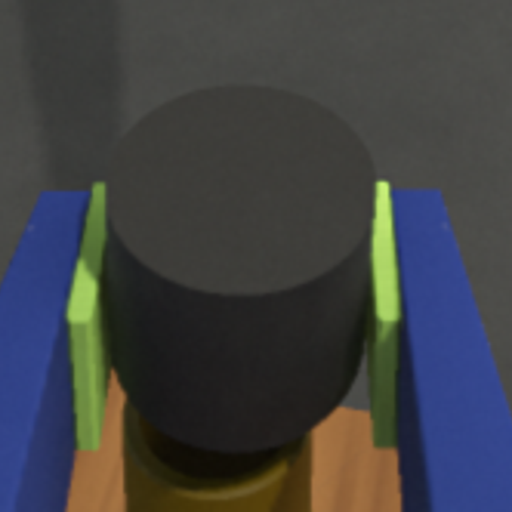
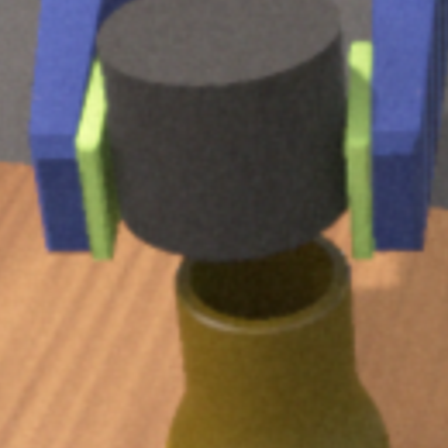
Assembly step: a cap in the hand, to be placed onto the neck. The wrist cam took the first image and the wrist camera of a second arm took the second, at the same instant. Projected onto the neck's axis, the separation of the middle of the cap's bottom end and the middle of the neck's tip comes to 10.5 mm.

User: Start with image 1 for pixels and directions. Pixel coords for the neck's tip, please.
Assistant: [217, 409]

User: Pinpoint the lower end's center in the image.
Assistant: [237, 332]

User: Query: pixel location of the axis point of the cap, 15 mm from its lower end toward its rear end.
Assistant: [240, 226]

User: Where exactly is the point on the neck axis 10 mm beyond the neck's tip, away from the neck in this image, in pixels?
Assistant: [216, 335]

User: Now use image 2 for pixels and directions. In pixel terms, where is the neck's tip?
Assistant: [262, 273]

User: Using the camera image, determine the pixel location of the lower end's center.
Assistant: [236, 198]

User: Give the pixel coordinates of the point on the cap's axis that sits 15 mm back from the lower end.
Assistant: [223, 79]

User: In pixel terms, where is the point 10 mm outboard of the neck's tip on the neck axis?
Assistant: [256, 202]

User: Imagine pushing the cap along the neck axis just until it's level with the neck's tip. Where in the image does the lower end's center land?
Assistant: [243, 272]

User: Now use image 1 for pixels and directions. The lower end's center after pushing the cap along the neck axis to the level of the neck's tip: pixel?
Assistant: [237, 410]

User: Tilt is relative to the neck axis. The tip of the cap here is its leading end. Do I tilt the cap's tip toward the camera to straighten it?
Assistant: Yes.

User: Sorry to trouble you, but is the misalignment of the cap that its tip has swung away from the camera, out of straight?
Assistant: Yes

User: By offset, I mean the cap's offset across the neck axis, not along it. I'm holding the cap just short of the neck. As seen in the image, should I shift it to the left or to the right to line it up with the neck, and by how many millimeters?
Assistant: To the left, 2.1 mm

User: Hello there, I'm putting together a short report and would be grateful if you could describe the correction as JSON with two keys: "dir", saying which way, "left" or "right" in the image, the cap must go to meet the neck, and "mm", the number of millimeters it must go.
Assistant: {"dir": "left", "mm": 2.1}

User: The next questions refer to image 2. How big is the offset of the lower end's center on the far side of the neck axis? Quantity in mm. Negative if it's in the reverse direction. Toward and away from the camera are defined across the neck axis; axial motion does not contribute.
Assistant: 0.4
